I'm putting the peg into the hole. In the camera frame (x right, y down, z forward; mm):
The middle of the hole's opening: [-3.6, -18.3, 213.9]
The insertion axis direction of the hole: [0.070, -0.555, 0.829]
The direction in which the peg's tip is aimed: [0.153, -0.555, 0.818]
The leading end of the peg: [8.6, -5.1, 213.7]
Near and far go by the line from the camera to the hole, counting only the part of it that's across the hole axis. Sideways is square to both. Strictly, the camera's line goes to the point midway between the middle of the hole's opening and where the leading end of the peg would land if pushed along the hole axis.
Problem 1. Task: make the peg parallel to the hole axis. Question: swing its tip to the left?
Yes
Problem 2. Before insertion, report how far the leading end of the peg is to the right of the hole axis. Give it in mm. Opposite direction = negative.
+14
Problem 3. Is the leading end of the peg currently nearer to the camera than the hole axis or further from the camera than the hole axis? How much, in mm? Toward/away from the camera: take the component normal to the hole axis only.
Further, 10 mm
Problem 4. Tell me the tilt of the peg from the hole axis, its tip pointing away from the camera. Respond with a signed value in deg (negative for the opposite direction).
-1
